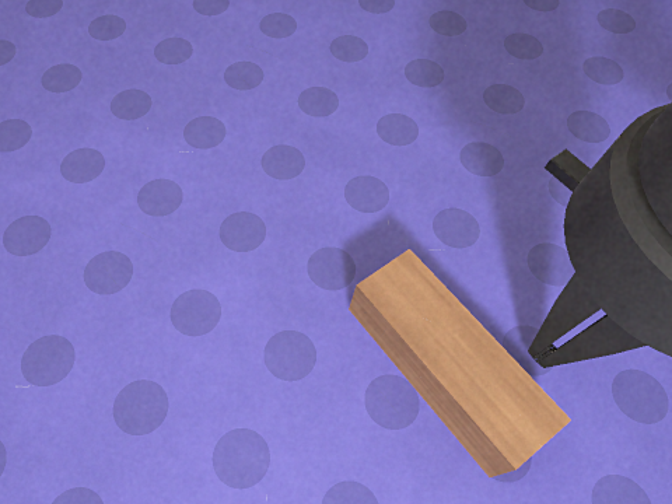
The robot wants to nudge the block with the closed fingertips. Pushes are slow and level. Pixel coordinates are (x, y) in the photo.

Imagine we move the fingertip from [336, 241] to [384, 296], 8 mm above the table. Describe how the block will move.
It slides along with almost no turn.
